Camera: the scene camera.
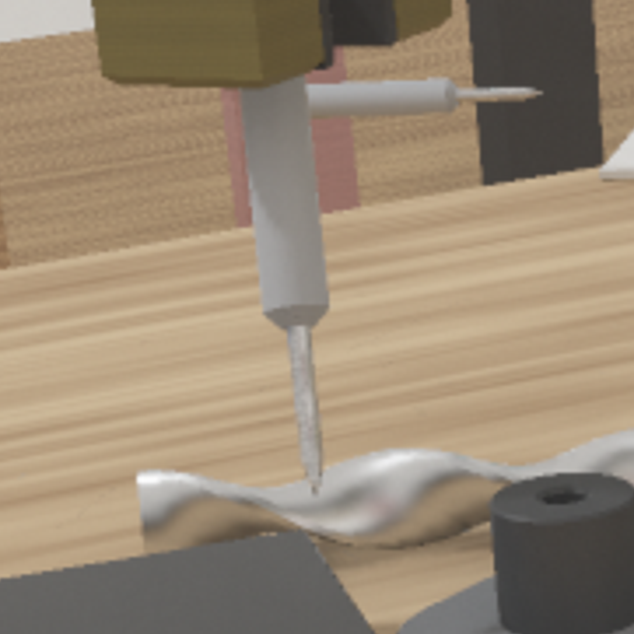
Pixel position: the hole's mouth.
(563, 494)

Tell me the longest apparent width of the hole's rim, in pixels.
46 px

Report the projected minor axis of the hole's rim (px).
15 px

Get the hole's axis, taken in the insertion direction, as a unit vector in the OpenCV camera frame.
[0.08, 0.91, 0.40]

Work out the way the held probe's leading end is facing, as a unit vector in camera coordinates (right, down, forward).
[0.11, 0.99, -0.02]

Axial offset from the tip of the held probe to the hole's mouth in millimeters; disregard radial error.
2.7 mm

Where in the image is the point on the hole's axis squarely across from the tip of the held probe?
(561, 470)

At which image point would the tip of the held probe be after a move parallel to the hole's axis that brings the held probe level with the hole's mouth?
(318, 519)

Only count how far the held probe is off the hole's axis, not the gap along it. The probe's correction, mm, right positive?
26.5 mm

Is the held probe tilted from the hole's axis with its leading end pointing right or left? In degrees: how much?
right, 1 degree

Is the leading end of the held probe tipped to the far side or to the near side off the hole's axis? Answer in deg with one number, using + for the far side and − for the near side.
-25

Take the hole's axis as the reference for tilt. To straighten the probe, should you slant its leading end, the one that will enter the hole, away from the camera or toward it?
away
